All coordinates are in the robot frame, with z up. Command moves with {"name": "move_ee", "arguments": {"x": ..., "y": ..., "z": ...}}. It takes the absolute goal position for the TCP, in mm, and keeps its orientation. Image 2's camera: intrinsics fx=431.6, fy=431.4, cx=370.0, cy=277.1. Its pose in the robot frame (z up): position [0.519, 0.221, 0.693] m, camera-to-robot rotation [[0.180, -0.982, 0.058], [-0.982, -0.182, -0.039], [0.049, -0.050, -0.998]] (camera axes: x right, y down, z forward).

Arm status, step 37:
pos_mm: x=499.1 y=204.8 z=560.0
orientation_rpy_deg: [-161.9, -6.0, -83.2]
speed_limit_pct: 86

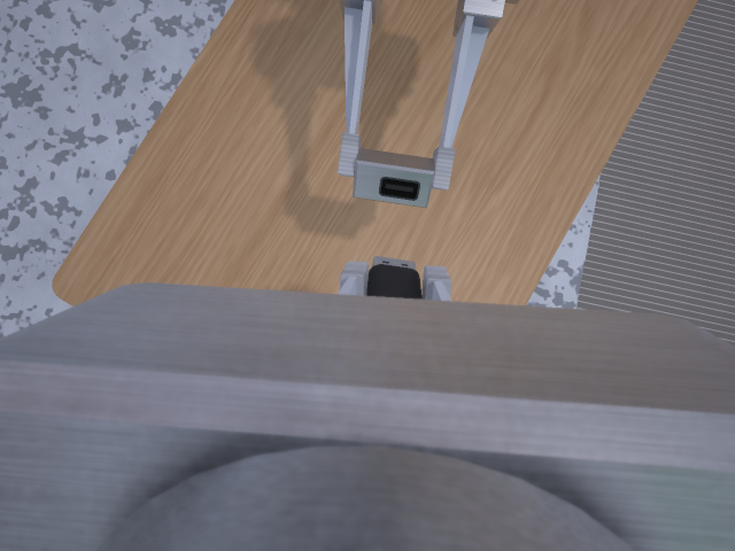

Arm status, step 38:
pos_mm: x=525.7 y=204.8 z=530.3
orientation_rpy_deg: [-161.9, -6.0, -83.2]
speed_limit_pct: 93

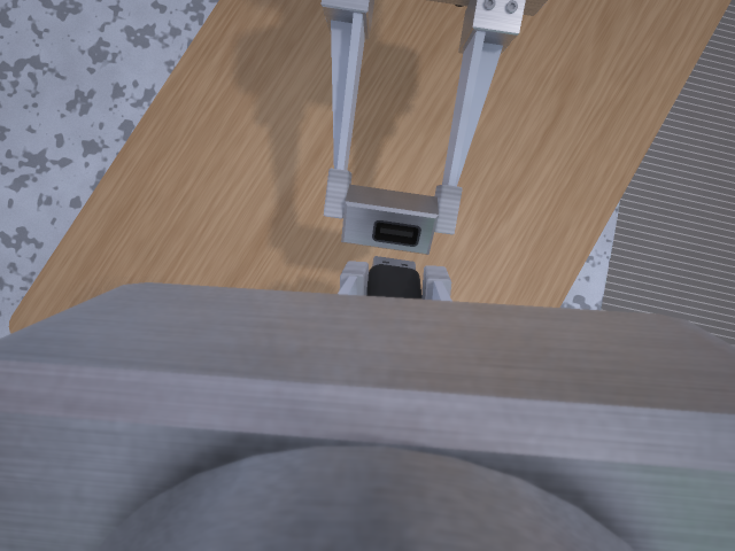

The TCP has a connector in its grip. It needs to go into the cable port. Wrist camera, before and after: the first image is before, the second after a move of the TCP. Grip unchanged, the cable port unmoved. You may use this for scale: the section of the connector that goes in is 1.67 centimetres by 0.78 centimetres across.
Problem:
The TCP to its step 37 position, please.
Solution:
{"name": "move_ee", "arguments": {"x": 499.1, "y": 204.8, "z": 560.0}}
